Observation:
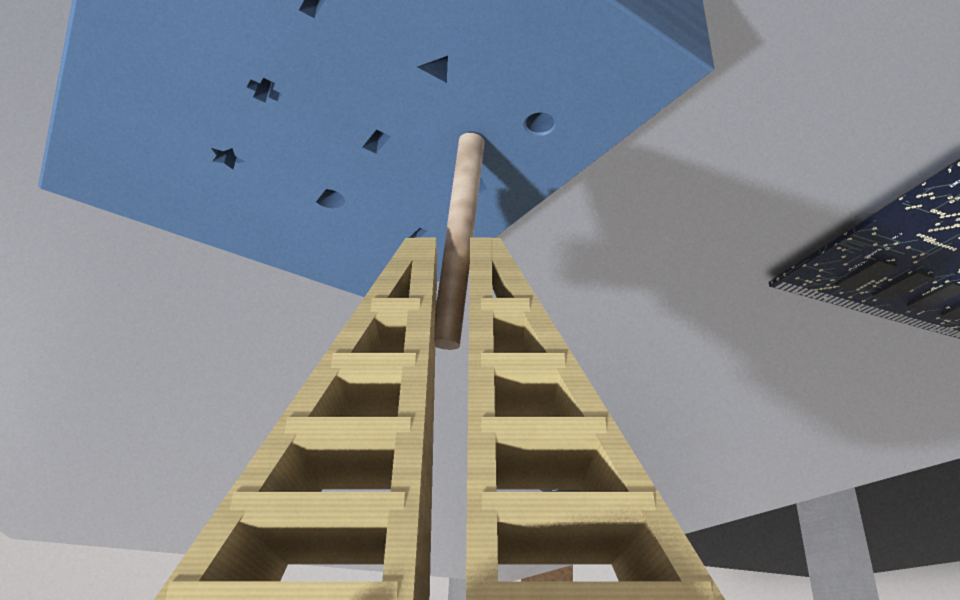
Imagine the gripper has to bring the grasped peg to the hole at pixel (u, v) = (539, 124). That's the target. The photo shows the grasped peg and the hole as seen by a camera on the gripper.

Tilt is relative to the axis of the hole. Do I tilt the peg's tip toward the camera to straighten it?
No.
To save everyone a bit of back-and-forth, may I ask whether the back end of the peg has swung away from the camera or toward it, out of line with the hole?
Away
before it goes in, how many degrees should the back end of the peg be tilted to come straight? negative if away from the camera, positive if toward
+5°
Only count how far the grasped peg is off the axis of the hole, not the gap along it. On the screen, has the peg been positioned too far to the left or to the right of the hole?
It has been positioned too far to the left.
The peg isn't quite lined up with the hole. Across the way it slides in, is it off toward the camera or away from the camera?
away
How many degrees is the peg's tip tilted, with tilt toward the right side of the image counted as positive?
4°
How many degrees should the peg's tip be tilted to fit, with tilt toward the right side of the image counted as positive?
-4°
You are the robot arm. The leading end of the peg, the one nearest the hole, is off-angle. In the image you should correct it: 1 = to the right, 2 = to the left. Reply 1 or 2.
2
